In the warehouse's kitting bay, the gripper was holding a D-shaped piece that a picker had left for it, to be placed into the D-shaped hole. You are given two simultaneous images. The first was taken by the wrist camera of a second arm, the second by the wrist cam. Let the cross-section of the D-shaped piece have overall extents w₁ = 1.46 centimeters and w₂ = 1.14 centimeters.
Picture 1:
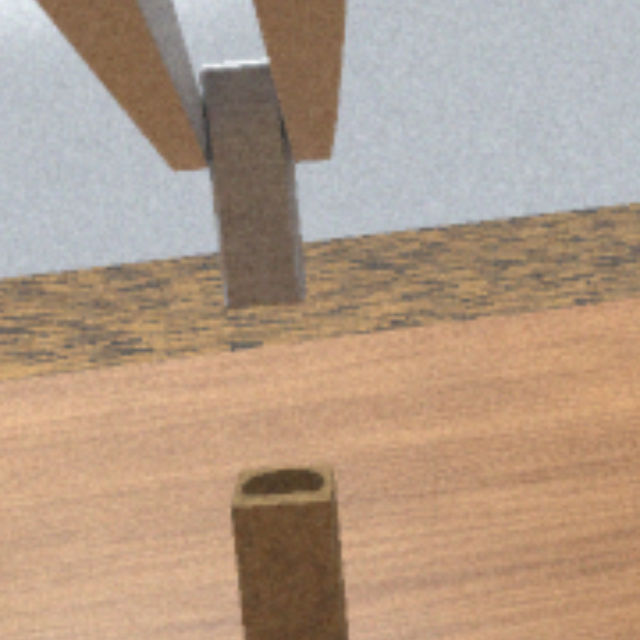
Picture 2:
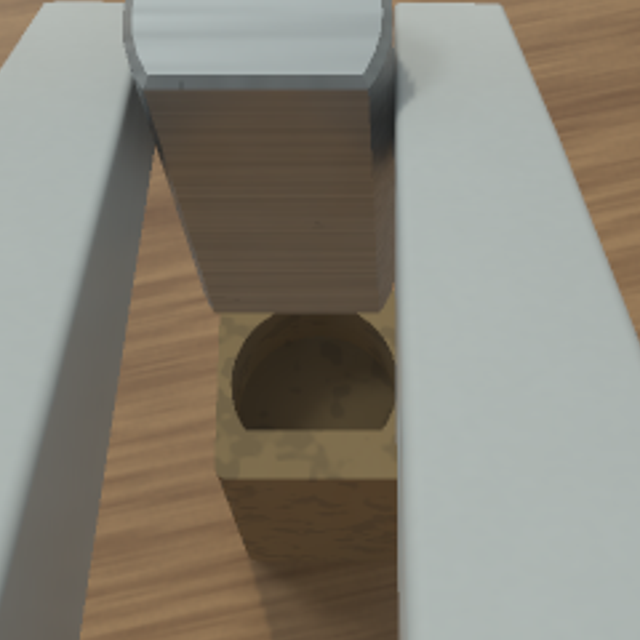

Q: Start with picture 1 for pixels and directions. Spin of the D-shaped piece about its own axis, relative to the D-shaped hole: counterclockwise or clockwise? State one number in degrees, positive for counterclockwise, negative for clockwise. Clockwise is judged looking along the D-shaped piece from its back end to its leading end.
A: 0.0

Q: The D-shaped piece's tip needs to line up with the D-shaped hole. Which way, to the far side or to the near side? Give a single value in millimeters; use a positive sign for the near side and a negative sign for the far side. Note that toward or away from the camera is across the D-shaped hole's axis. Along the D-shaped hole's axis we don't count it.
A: 0
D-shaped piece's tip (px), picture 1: [266, 300]
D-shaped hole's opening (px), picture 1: [283, 484]
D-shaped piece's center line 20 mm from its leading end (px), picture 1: [254, 188]
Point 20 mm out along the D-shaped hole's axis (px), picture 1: [273, 376]
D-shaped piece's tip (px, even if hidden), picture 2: [298, 261]
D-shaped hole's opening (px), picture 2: [314, 382]
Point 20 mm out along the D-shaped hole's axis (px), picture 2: [305, 317]
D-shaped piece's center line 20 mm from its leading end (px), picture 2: [281, 161]
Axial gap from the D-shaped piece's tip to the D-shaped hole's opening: 34 mm
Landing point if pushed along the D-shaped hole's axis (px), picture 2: [314, 381]
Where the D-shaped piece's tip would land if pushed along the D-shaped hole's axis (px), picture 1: [283, 484]
